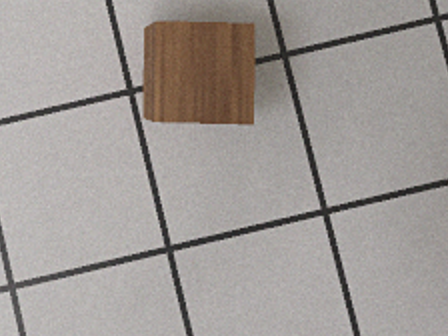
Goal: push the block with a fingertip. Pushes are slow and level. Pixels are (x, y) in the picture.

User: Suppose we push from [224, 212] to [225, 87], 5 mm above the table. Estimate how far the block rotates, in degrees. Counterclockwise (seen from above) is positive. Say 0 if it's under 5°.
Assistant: 43
